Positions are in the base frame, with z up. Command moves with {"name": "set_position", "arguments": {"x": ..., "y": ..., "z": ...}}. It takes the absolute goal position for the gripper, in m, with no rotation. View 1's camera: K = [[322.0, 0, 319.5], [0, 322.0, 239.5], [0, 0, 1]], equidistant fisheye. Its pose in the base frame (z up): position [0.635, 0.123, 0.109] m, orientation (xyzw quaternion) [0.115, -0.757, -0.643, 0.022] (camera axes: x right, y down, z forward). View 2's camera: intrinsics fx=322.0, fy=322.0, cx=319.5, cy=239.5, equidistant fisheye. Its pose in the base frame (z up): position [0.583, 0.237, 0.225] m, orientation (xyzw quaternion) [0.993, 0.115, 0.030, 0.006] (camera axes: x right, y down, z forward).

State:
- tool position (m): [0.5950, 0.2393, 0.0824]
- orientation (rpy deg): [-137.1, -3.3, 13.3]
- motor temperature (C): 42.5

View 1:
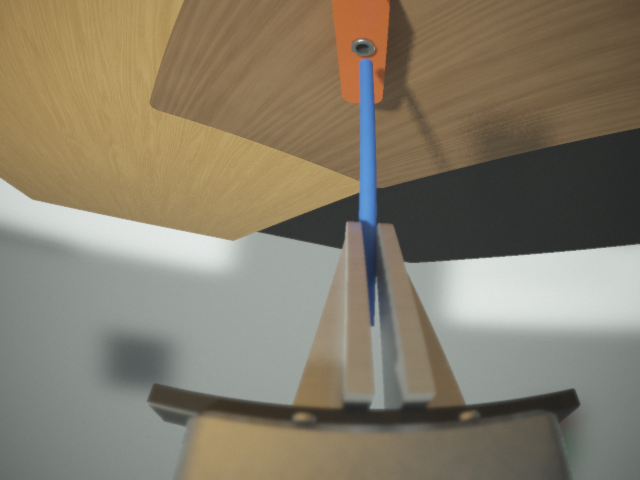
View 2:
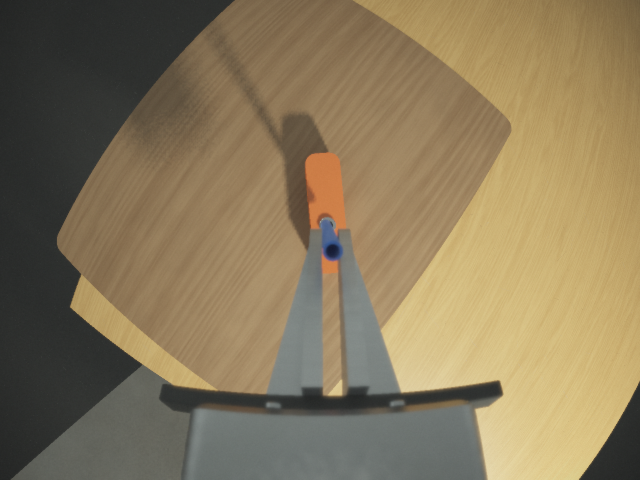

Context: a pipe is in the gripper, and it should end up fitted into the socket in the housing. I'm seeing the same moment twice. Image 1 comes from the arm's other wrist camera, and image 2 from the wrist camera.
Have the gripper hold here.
{"name": "set_position", "arguments": {"x": 0.5950, "y": 0.2393, "z": 0.0824}}

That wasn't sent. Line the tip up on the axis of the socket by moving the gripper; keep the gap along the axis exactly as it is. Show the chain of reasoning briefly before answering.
Now at [0.5950, 0.2393, 0.0824]
Move by [0.0023, -0.0001, 0.0000]
x: 0.5950 + 0.0023 = 0.5973
y: 0.2393 - 0.0001 = 0.2392
z: 0.0824 + 0.0000 = 0.0824
Final answer: {"name": "set_position", "arguments": {"x": 0.5973, "y": 0.2392, "z": 0.0824}}
